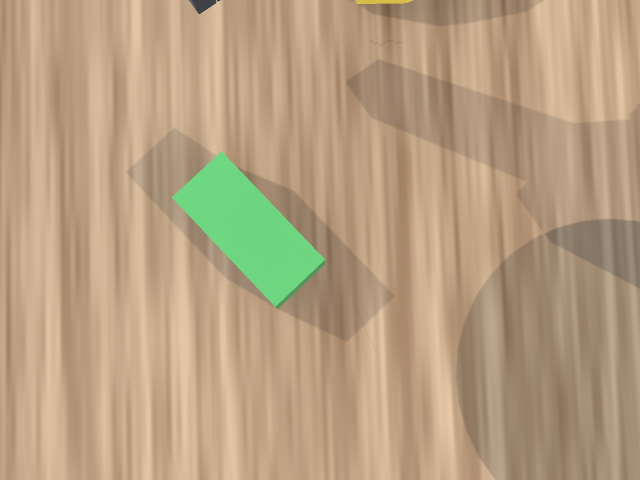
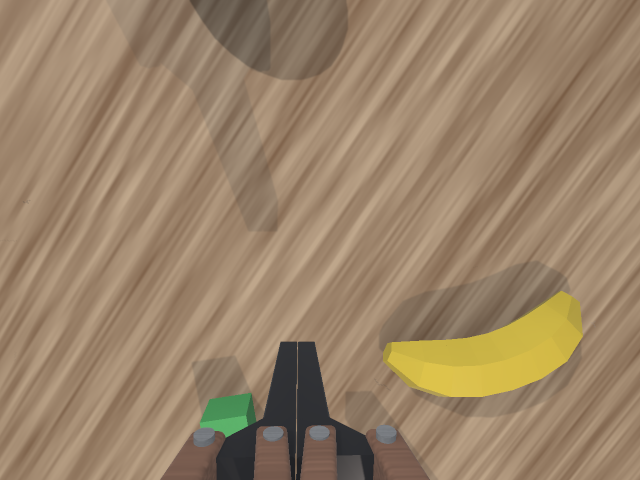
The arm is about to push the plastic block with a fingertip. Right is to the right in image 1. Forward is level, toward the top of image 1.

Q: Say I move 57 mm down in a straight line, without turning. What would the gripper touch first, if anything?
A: The table
